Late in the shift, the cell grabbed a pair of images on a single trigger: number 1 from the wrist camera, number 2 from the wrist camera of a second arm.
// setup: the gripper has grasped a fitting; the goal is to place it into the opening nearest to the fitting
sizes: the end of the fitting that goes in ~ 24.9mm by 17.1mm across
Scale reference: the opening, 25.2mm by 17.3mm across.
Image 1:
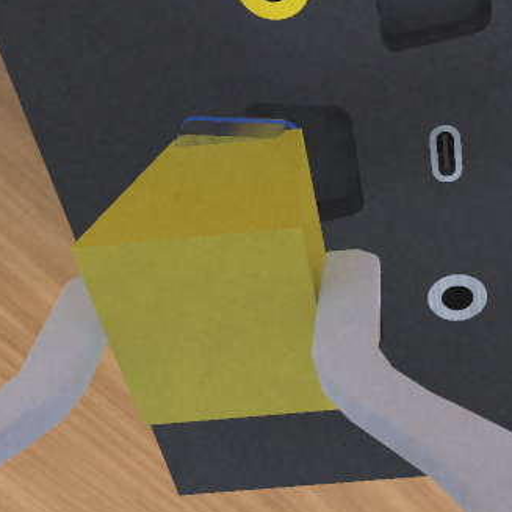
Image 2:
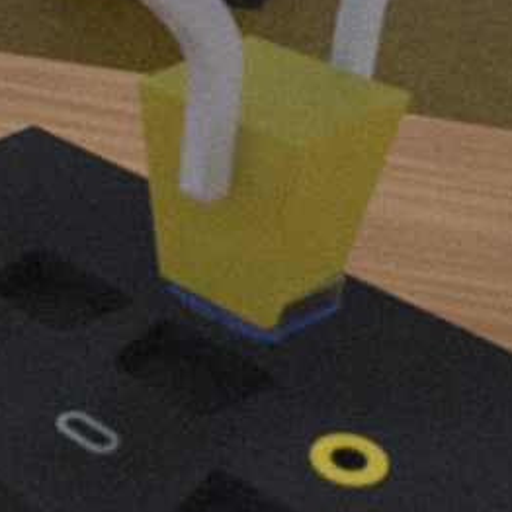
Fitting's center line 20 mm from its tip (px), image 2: [258, 206]
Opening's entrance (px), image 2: [189, 367]
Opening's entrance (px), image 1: [307, 166]
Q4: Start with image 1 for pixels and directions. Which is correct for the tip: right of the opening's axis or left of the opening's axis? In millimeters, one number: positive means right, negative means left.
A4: -7.5
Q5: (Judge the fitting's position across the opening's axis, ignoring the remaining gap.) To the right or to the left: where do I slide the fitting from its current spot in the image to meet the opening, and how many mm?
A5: To the right, 7.5 mm
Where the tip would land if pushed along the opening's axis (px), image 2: [237, 367]
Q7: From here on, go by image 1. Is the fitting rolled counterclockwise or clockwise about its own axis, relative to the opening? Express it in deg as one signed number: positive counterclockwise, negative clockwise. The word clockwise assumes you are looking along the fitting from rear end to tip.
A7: 0
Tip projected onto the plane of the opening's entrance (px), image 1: [266, 141]
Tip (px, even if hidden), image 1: [258, 170]
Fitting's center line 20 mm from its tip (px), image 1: [239, 244]
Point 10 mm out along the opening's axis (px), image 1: [302, 197]
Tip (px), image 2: [244, 317]
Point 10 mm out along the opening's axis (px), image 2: [194, 317]
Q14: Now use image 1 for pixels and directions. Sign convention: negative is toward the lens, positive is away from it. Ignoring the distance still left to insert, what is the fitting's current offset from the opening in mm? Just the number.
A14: -3.0
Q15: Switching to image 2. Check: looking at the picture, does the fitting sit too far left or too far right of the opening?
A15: Too far right
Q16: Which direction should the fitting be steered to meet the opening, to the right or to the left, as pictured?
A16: It should be steered to the left.
